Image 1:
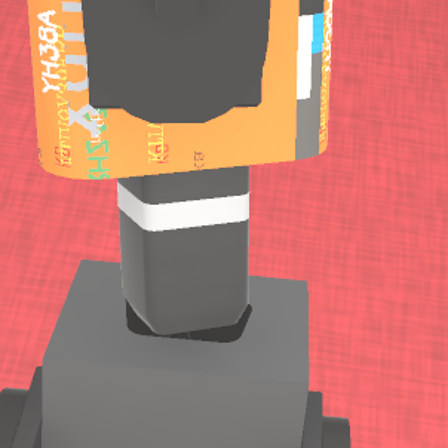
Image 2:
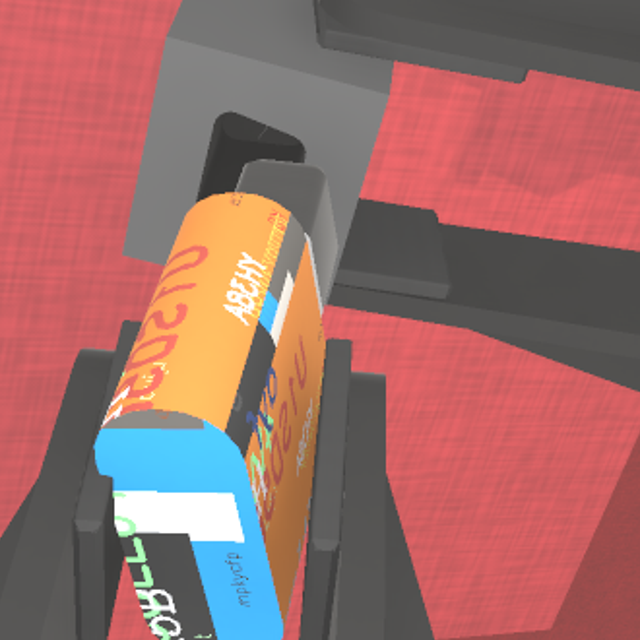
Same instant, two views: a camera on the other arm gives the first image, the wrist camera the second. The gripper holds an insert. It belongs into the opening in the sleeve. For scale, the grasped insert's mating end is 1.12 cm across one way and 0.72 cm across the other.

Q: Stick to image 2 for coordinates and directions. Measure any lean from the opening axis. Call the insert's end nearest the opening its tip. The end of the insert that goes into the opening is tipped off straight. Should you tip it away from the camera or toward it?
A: away

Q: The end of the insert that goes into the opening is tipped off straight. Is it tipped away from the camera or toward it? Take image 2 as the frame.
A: toward

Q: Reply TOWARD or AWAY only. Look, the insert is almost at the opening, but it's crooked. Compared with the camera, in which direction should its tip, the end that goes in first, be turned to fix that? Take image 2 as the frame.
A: AWAY

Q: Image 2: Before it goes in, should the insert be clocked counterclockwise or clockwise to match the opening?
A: clockwise

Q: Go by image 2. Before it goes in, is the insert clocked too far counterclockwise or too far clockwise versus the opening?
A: counterclockwise

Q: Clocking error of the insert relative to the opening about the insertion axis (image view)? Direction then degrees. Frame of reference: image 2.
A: CCW 20.6 deg

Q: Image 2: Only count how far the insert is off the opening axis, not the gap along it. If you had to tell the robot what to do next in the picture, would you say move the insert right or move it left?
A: I'd say move it left.

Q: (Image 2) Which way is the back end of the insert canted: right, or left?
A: It's canted left.

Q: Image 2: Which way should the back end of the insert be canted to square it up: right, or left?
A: It should be canted right.

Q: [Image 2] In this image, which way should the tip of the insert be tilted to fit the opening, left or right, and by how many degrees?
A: Left, 2.4 degrees
